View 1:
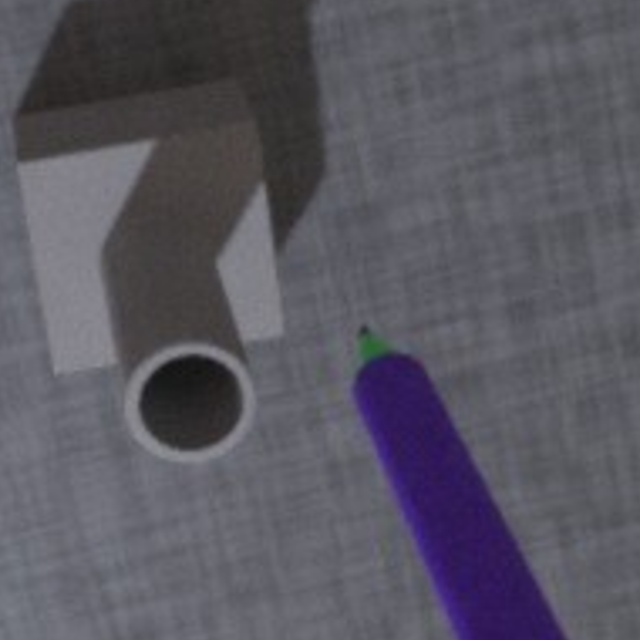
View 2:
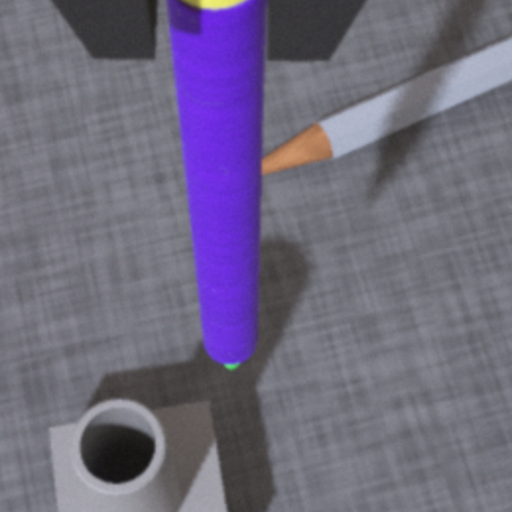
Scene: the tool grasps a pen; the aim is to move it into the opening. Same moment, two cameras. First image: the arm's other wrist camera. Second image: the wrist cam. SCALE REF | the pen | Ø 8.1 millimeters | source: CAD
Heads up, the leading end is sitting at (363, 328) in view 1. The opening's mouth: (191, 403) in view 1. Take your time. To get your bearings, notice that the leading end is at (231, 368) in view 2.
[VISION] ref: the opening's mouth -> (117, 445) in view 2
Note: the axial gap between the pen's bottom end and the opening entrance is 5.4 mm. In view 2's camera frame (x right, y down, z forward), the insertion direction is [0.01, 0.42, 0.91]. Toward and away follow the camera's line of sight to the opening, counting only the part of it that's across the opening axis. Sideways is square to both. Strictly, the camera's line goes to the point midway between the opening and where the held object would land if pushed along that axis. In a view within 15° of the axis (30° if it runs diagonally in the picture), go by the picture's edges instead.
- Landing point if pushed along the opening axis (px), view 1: (354, 311)
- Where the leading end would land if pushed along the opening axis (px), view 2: (232, 377)
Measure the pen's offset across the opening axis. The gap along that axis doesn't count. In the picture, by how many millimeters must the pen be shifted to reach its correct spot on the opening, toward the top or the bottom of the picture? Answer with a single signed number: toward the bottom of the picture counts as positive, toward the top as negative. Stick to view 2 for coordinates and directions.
+11.1 mm
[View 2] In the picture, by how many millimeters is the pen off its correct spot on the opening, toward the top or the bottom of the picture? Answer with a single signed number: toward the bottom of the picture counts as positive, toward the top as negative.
-11.1 mm
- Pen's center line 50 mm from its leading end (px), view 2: (227, 262)
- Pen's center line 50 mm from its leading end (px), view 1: (457, 527)
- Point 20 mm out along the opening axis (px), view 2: (105, 416)
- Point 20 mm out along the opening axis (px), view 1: (209, 475)
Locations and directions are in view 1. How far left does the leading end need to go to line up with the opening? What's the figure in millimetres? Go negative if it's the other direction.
21.1
